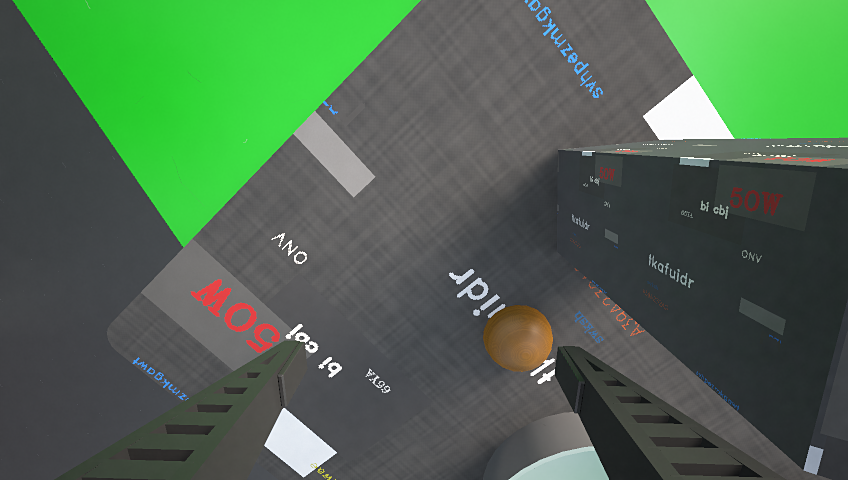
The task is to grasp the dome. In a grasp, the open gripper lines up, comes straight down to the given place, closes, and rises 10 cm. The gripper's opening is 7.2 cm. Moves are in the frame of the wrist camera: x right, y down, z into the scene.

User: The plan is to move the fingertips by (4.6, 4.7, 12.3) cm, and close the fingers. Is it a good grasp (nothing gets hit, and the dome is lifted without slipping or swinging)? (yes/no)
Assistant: no

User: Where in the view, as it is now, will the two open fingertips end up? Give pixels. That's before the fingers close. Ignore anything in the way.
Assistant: (442, 365) and (555, 367)

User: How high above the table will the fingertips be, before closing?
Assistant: 1.8 cm
